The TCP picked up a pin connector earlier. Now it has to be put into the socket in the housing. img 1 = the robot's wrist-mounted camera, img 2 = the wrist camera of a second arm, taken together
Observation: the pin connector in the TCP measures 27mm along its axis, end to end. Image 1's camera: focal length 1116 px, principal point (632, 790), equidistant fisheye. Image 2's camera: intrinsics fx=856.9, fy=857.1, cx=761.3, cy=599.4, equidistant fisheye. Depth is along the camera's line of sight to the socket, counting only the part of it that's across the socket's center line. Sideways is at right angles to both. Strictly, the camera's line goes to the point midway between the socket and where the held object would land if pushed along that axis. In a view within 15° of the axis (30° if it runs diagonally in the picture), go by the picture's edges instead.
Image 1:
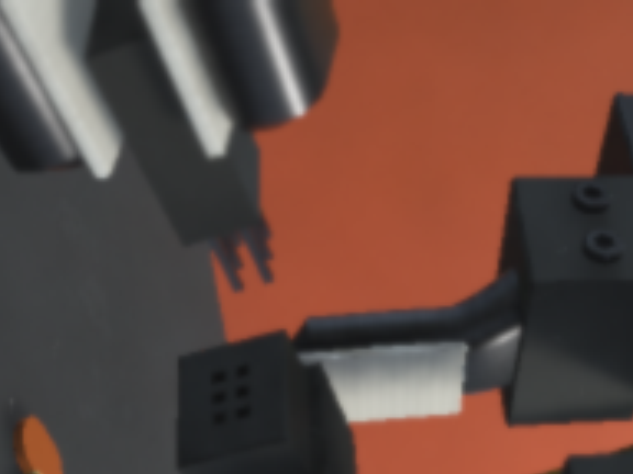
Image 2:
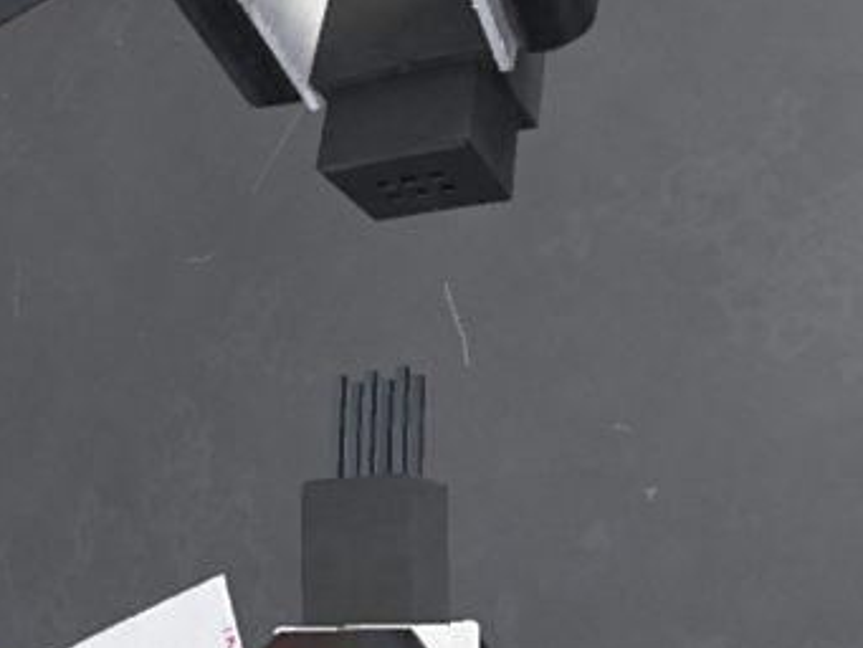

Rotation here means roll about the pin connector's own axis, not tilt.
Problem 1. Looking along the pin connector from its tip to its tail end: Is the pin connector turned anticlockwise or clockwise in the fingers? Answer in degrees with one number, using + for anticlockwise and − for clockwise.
-10.6
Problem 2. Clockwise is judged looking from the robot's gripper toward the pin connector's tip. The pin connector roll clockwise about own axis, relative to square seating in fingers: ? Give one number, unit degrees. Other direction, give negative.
-10.6
